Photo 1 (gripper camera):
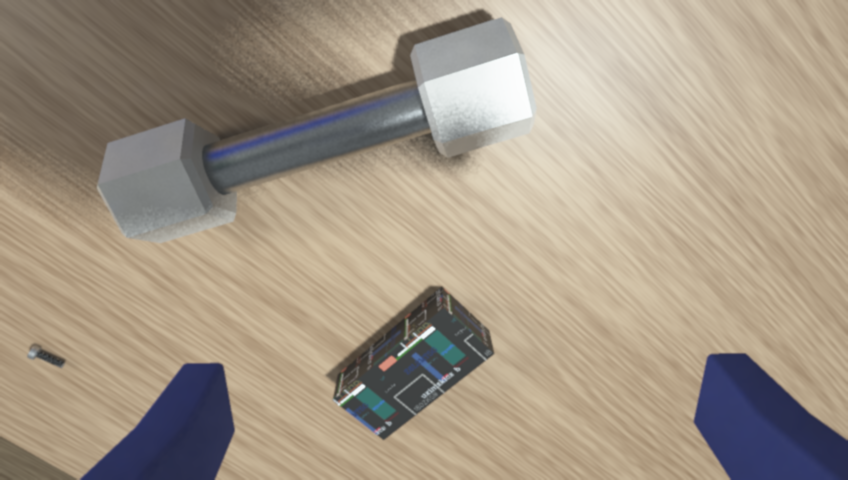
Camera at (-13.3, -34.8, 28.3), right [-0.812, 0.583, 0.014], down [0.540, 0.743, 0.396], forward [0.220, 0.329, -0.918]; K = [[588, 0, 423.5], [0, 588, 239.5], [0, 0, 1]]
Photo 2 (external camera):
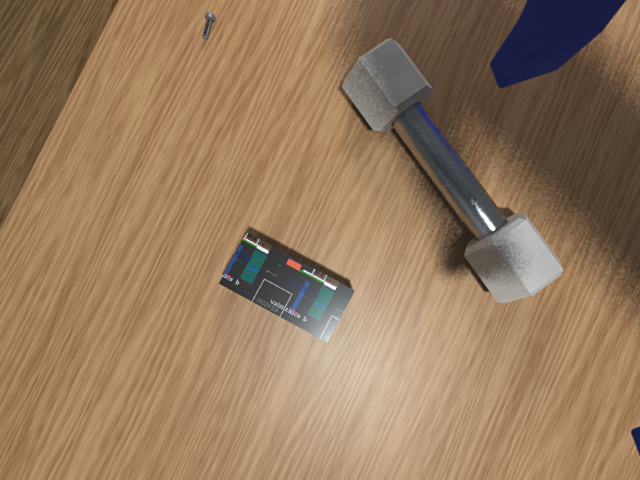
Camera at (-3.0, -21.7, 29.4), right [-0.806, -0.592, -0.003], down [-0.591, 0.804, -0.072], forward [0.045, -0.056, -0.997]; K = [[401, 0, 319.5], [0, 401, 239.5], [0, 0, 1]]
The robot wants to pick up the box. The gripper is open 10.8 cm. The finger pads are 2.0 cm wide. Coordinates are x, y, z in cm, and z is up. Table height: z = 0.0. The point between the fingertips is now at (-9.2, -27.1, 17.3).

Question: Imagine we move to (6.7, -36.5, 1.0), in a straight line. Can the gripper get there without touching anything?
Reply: No

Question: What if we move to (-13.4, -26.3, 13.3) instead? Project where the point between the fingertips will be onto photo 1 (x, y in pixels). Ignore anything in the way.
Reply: (594, 250)

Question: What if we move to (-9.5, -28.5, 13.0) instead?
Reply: (436, 260)
